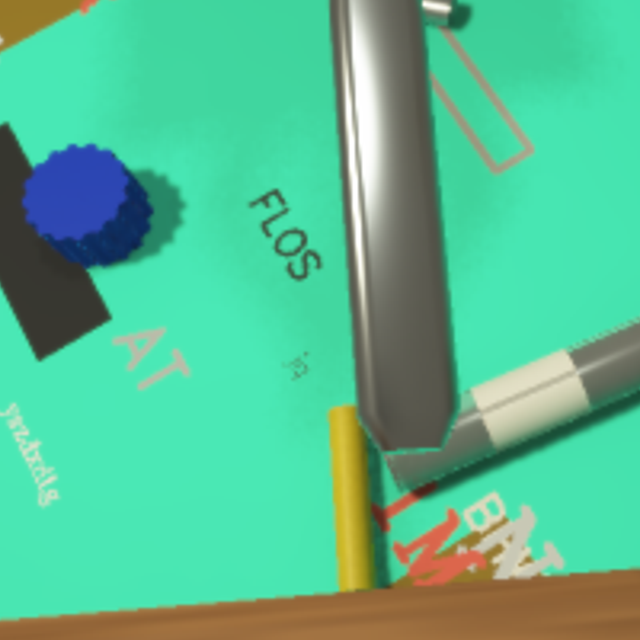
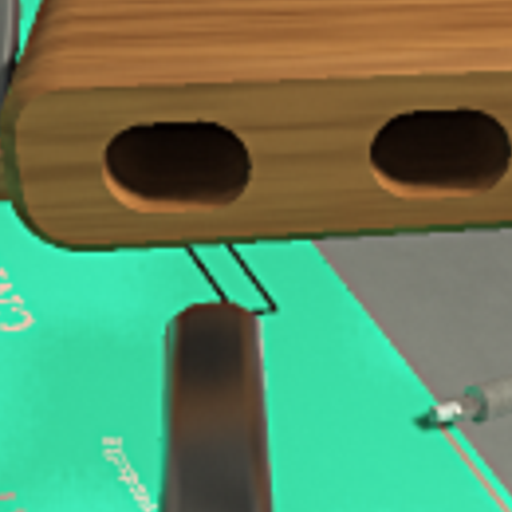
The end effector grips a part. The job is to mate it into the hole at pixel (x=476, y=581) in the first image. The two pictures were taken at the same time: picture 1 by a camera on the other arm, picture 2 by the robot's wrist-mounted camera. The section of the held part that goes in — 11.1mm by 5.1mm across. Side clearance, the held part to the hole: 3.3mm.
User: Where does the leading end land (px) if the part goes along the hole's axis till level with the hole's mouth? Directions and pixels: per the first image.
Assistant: (420, 587)
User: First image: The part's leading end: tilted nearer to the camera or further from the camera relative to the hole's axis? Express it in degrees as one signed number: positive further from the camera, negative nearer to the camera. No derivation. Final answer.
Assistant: -1
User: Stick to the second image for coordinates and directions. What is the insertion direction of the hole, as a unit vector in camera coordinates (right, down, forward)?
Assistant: [-0.16, -0.48, 0.86]
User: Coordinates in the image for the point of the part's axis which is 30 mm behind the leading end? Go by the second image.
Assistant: (215, 455)
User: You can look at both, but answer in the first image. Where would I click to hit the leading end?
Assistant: (412, 451)
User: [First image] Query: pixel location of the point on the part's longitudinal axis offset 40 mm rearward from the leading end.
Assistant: (383, 97)
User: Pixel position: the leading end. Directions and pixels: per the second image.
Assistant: (213, 313)
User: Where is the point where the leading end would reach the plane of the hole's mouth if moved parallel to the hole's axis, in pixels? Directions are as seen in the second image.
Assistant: (215, 261)
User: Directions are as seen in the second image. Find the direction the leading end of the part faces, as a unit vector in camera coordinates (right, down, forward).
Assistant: [-0.18, -0.51, 0.84]
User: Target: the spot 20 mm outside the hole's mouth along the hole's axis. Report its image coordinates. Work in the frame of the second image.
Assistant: (170, 237)
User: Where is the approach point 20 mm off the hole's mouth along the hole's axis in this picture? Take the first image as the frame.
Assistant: (462, 371)
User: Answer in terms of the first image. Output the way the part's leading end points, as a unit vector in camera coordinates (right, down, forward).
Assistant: [0.11, 0.96, -0.26]
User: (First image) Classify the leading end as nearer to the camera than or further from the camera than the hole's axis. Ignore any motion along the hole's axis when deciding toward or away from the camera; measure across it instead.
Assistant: further
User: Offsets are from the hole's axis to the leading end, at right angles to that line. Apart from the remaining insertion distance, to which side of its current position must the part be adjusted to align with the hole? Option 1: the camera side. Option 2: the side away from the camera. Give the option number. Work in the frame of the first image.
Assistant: 1
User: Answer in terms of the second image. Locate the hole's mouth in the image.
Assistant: (177, 167)
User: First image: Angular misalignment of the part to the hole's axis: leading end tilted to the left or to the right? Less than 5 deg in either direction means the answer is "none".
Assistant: none
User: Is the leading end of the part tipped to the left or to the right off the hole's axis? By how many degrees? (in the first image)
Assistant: right, 1 deg
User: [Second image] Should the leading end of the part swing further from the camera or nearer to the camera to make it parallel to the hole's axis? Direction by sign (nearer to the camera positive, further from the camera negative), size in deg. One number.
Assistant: -1
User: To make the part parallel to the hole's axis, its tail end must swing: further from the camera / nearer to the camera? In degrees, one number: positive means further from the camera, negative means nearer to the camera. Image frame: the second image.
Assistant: -1
